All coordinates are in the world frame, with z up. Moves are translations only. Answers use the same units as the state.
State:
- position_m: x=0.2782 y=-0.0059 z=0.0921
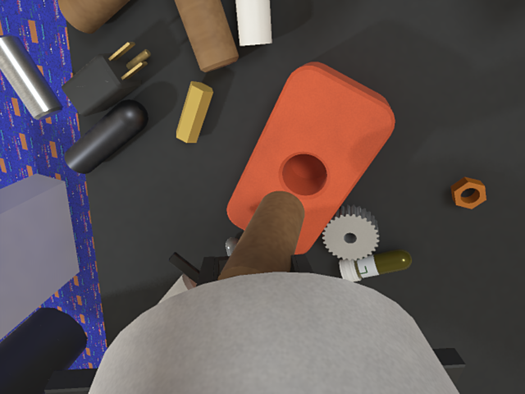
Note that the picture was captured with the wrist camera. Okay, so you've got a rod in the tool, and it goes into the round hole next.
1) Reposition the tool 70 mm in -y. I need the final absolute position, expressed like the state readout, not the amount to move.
x=0.2782 y=-0.0759 z=0.0921
